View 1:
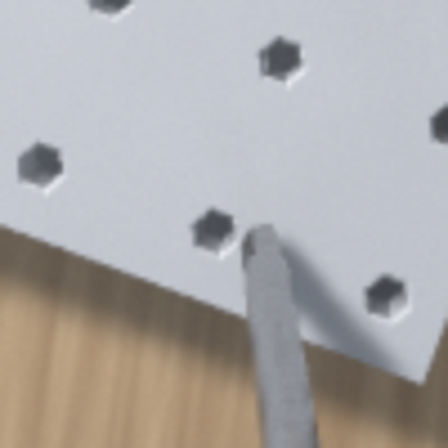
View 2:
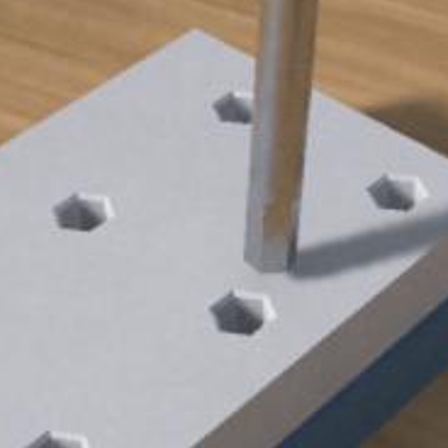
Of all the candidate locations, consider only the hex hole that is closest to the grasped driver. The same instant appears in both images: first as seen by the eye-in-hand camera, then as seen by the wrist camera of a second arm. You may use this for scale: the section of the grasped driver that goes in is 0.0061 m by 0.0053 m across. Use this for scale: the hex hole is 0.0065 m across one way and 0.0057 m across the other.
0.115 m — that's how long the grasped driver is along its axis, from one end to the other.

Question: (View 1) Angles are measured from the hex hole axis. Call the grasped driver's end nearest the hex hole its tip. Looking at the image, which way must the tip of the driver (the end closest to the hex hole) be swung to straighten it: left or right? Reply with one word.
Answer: right
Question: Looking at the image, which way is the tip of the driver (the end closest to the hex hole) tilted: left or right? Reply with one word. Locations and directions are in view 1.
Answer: left
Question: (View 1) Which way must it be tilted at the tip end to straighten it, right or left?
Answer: right
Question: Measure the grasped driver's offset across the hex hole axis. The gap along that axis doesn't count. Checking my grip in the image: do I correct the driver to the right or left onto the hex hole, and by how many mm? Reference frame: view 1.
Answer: Left, 7 mm
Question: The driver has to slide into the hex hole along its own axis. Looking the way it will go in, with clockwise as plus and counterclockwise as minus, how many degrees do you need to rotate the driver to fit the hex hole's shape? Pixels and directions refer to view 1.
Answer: +20°
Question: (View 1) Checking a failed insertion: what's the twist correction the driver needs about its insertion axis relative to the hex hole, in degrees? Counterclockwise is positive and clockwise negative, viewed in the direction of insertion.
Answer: -20°
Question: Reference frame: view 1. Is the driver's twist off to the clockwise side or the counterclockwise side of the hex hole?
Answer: counterclockwise
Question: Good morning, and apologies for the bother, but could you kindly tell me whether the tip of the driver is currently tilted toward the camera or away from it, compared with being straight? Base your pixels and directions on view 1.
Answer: Toward
